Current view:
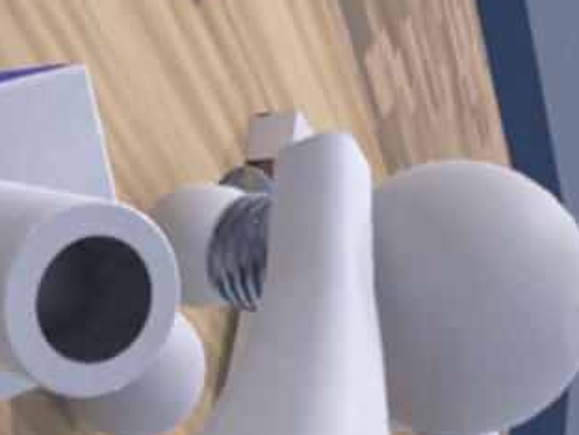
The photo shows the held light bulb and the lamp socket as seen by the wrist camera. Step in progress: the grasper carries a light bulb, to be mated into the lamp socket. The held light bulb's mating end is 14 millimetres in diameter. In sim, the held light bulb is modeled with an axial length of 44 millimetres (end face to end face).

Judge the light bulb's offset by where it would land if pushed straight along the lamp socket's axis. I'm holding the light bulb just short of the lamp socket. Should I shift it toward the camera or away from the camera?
I should shift it toward the camera.

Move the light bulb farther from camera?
No

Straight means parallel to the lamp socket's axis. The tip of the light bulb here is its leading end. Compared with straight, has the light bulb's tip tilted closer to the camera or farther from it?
Closer to the camera.

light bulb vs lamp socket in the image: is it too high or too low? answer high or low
high

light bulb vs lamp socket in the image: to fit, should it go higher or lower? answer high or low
low

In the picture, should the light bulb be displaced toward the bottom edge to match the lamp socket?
Yes
